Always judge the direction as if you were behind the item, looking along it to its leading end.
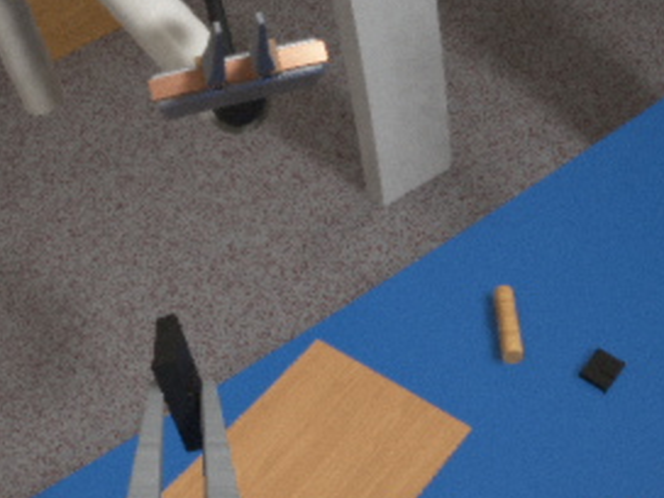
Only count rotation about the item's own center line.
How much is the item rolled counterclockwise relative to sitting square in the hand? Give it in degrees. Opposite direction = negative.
+17

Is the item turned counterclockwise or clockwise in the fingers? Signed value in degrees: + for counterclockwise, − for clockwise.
+17
